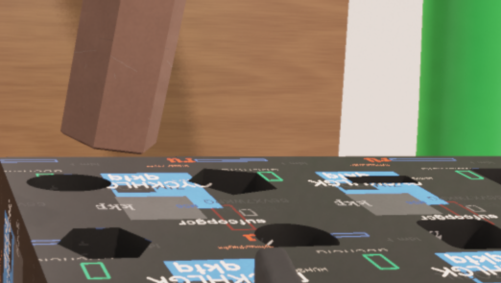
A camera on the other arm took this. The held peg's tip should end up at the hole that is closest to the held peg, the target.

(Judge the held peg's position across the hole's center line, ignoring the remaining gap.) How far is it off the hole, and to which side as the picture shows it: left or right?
0.7 mm to the left
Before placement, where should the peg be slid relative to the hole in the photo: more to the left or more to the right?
It should be slid more to the right.
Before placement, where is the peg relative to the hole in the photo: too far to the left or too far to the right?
It's too far to the left.
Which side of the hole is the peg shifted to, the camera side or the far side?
The camera side, 2.9 mm.
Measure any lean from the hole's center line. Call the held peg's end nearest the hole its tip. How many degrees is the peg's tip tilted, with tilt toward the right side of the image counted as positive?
-7°
